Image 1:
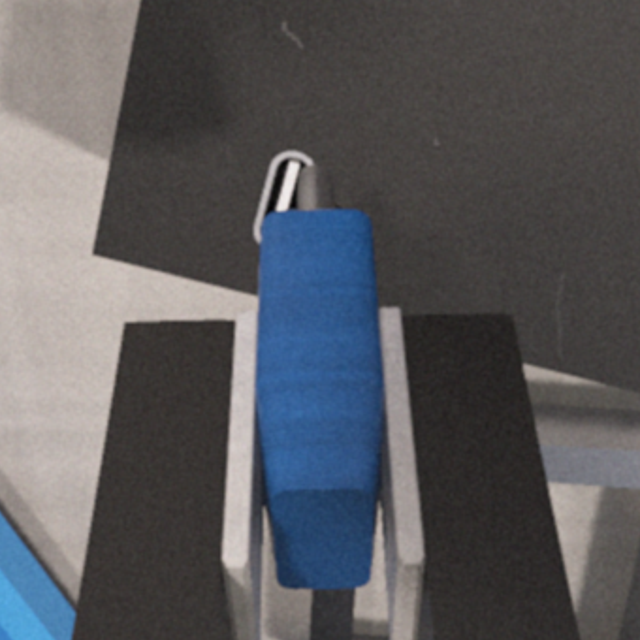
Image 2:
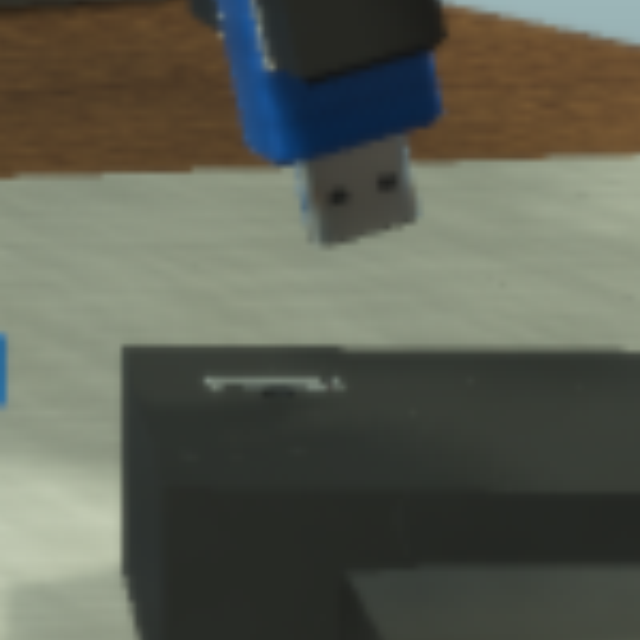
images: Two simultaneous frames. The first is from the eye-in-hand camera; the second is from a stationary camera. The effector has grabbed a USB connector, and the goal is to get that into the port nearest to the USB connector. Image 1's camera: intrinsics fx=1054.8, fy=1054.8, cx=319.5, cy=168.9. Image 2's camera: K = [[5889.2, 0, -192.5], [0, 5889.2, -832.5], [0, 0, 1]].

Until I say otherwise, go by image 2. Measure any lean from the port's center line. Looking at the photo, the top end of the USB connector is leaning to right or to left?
left
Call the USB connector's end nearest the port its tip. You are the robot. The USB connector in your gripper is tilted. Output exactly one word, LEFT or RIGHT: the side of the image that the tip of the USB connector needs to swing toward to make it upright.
LEFT
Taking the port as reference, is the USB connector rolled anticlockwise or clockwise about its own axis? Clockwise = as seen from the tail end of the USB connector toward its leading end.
Anticlockwise
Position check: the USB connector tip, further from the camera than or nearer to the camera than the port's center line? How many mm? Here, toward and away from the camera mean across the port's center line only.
Nearer, 1.3 mm
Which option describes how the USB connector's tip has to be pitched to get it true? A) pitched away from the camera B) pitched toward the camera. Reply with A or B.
B
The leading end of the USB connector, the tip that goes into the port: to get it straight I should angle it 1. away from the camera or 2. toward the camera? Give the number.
2
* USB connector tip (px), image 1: [316, 206]
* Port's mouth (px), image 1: [284, 202]
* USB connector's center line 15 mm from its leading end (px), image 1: [319, 372]
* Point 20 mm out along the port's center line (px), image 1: [257, 342]
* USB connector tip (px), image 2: [365, 231]
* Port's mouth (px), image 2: [273, 384]
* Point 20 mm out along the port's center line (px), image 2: [276, 96]
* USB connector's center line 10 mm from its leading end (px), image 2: [337, 93]
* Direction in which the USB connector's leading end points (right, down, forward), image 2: [0.20, 0.97, 0.11]
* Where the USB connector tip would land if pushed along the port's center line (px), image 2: [364, 390]
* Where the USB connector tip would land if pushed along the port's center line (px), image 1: [324, 143]
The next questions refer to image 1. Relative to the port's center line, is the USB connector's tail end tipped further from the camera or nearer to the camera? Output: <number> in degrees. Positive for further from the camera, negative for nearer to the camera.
13
